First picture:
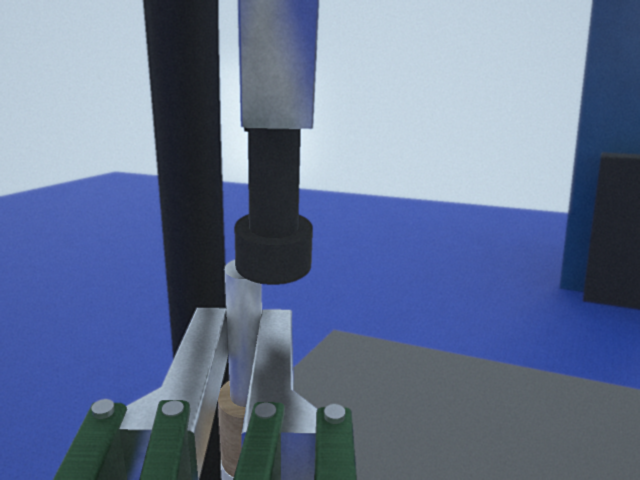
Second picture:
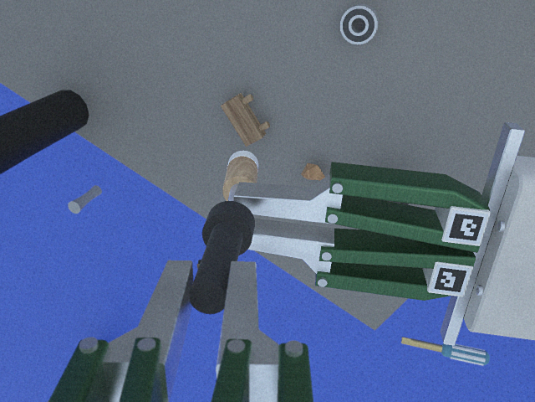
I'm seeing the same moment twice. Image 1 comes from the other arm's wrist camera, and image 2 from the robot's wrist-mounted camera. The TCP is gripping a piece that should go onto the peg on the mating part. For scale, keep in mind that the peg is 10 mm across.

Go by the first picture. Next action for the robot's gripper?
Tilt the piece's back end 4° toward the camera, pivoting on its leading end. Shift the piece 8.2 mm left. Then push it straight on.

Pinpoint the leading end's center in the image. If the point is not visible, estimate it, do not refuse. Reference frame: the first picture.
[273, 265]

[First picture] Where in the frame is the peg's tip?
[243, 268]

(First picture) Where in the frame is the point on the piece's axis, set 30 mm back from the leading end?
[274, 161]

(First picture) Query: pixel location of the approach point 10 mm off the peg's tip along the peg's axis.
[242, 237]

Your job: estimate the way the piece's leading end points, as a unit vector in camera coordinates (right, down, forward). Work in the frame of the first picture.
[-0.04, 0.88, 0.46]

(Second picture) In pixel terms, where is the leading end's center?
[231, 222]

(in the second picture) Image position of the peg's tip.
[232, 237]

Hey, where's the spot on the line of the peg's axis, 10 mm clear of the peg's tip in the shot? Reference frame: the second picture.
[230, 249]

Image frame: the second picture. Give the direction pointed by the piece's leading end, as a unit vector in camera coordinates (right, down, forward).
[0.07, -0.43, 0.90]

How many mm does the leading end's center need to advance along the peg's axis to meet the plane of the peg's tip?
0.8 mm

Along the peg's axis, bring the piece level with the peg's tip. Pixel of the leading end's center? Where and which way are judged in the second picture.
[231, 221]

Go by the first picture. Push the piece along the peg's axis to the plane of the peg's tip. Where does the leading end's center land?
[273, 267]
